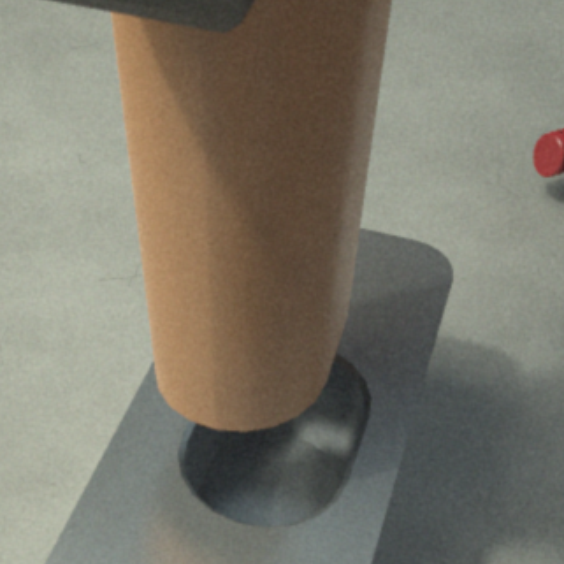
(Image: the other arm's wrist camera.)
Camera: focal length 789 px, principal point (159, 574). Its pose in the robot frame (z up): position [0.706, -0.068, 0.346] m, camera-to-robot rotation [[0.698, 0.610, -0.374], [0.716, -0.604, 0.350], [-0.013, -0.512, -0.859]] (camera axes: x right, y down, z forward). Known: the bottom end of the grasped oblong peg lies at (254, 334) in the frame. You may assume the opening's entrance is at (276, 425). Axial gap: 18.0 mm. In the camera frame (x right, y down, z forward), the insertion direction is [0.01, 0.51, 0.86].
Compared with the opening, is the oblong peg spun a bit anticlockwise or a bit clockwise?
anticlockwise
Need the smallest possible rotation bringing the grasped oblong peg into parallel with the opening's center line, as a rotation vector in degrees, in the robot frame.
[-2, 4, 0]
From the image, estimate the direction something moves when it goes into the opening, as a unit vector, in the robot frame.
[0.00, 0.00, -1.00]
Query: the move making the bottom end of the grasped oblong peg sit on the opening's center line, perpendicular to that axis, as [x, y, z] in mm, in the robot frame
[6.3, 1.5, 0.0]
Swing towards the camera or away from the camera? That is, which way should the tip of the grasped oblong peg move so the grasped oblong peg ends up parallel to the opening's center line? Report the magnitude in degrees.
0°
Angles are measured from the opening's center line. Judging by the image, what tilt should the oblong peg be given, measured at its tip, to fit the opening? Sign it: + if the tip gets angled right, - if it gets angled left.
-4°
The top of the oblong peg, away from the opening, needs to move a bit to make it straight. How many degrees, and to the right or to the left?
4° to the right
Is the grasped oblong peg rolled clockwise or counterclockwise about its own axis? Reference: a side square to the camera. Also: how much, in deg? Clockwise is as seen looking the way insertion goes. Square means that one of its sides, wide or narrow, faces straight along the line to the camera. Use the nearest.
15° clockwise
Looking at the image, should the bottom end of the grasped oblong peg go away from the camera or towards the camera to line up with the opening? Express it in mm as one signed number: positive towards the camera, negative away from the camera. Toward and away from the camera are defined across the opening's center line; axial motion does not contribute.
2
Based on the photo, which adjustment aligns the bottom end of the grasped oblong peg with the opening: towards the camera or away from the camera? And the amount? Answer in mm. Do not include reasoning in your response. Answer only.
2 mm towards
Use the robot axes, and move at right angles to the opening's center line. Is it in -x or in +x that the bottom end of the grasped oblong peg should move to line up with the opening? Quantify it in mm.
6 mm +x
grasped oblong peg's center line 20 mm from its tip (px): (255, 223)
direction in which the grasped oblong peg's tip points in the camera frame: [0.09, 0.53, 0.85]
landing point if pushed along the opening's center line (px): (245, 411)
